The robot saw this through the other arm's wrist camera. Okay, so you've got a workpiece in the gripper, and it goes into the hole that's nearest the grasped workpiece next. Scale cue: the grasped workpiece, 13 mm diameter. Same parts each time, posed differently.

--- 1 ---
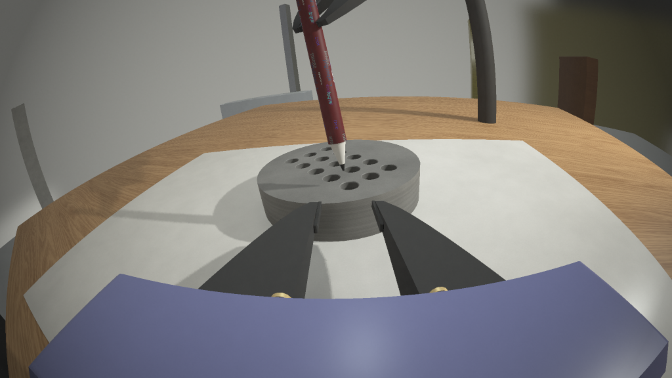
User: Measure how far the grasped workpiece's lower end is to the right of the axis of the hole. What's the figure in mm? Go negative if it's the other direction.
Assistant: -3

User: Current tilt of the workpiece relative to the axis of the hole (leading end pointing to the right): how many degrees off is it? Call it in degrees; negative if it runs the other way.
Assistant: +5.8

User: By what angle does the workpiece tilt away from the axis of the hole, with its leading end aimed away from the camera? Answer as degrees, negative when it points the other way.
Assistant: -6.5

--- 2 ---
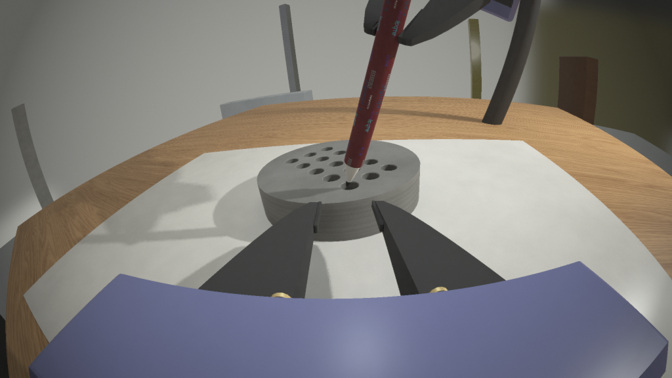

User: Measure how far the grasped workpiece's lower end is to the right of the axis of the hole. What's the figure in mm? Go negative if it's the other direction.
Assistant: -2

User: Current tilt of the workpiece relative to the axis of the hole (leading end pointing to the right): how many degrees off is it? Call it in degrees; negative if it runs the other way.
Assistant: -16.8

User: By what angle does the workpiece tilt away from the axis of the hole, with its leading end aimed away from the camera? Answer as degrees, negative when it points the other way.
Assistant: +14.5

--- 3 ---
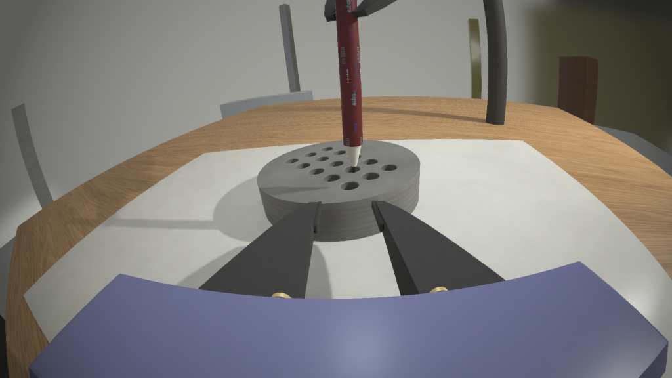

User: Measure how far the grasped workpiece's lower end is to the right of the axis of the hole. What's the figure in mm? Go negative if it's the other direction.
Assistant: +4

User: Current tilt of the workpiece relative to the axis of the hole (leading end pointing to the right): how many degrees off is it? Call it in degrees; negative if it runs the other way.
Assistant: -2.8

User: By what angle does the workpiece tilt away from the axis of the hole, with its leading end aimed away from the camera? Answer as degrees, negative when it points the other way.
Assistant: +1.5
